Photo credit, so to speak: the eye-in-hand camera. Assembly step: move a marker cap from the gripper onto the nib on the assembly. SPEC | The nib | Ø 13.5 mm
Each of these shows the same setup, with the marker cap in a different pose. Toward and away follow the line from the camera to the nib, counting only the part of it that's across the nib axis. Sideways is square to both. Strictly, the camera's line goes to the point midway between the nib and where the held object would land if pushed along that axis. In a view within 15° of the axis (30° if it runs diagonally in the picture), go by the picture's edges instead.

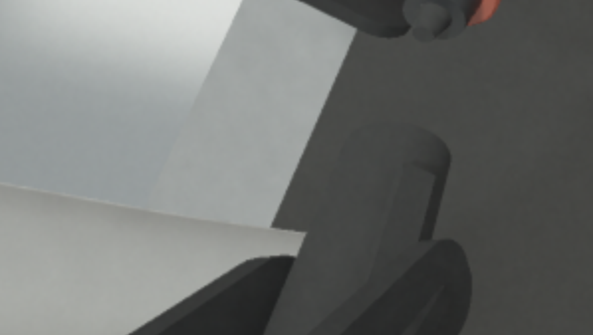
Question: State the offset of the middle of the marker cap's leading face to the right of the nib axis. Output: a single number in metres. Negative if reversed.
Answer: +0.0068
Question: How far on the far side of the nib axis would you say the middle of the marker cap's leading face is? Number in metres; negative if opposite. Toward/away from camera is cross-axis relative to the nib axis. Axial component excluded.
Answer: +0.0096
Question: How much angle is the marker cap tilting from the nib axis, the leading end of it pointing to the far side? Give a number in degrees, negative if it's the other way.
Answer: +6
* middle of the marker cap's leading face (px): (398, 155)

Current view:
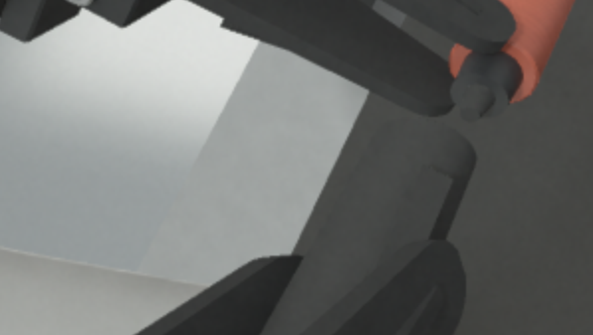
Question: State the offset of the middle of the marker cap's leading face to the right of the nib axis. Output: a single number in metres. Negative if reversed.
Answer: -0.0038
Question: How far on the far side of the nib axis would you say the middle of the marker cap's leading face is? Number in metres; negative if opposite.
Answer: -0.0045
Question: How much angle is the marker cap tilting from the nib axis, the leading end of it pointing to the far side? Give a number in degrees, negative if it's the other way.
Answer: -5
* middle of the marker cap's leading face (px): (426, 150)

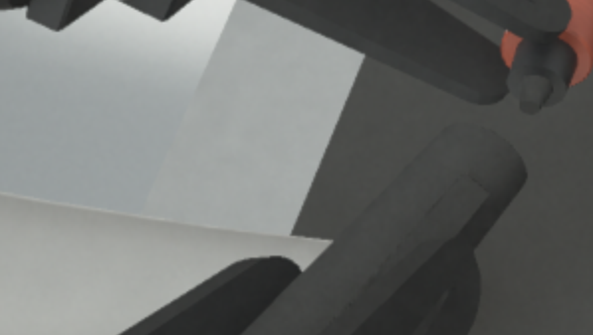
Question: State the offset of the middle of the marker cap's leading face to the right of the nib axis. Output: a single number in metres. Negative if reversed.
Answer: -0.0047
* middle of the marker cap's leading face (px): (483, 158)

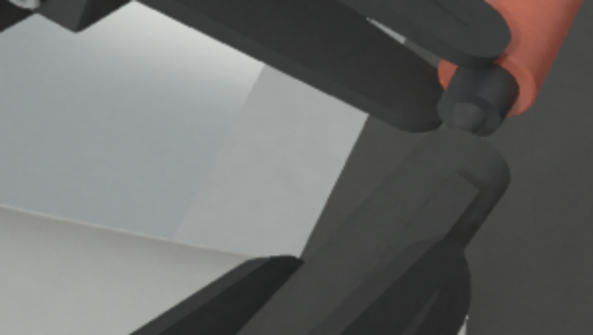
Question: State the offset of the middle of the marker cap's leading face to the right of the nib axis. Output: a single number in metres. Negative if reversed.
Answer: +0.0038
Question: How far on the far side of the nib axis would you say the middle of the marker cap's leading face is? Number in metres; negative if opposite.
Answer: +0.0023
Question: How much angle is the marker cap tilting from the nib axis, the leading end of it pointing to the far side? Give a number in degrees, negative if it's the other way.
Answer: +2
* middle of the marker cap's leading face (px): (465, 165)

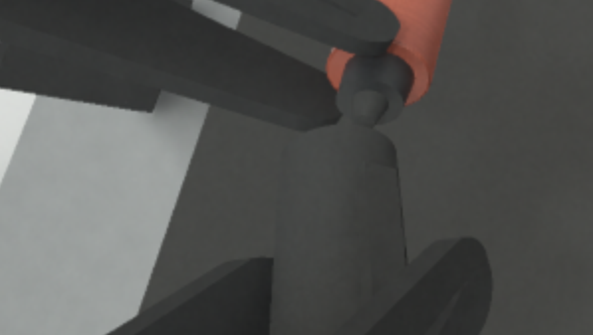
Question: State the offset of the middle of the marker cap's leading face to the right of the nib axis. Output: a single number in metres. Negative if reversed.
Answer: -0.0017
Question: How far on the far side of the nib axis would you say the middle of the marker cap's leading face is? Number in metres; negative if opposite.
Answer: -0.0020
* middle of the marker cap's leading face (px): (340, 159)

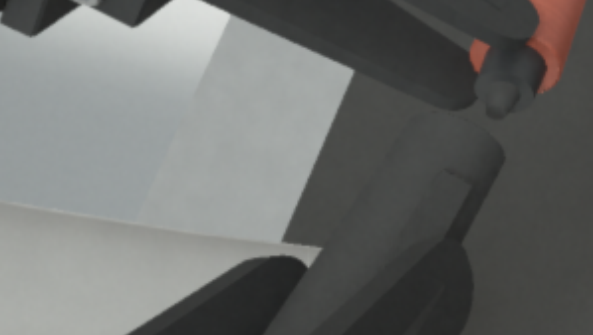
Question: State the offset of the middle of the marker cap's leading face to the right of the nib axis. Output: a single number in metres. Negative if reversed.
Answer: -0.0043
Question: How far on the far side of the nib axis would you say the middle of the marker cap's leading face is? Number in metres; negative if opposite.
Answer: -0.0059
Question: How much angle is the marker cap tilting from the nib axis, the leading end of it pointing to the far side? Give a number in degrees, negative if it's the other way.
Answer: -10
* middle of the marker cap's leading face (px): (457, 142)

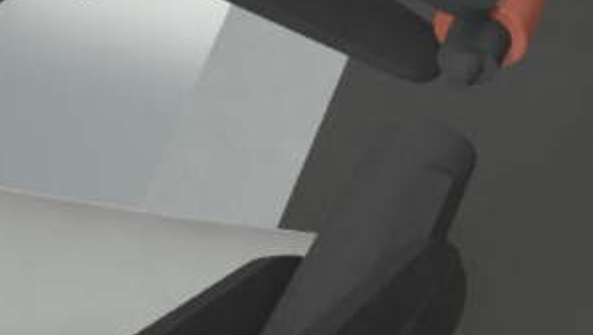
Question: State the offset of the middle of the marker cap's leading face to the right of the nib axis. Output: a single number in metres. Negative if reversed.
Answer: 0.0000
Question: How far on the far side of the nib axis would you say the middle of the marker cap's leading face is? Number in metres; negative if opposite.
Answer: 0.0000
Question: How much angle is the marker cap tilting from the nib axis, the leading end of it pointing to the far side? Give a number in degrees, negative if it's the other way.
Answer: 0
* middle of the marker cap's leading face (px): (426, 150)

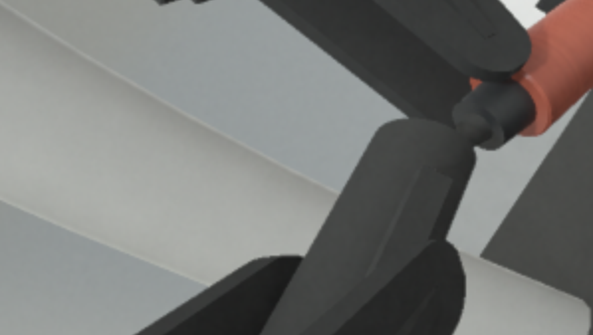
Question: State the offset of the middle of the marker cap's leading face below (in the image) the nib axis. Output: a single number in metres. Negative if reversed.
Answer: -0.0028
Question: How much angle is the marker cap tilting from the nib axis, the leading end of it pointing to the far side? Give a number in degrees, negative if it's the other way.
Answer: +11
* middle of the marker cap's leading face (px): (426, 150)
